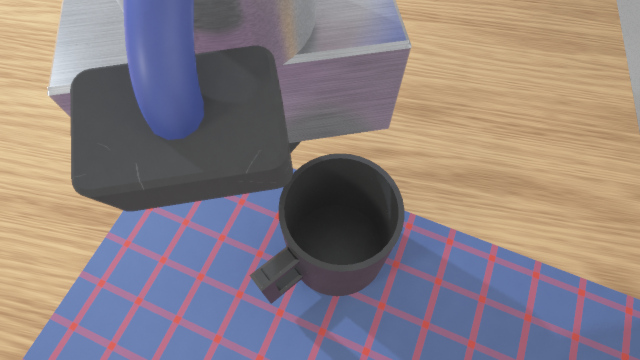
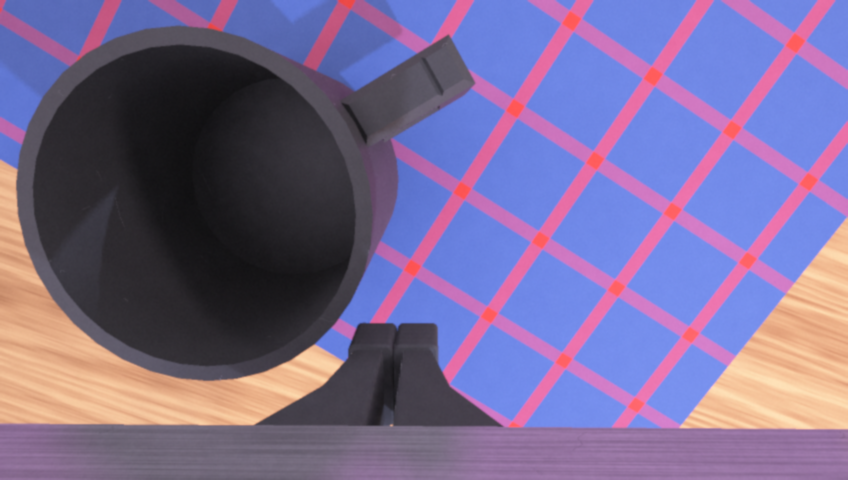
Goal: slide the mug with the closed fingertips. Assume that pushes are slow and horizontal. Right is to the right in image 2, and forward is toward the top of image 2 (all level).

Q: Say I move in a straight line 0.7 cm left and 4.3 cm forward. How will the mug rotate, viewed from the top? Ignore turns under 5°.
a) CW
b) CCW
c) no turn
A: b

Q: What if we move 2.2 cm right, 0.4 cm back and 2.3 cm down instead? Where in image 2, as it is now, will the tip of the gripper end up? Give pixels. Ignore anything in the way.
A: (475, 341)

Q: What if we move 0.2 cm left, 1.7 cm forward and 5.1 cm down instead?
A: (400, 254)

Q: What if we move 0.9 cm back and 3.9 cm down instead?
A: (405, 338)

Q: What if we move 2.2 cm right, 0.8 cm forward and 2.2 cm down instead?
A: (476, 304)
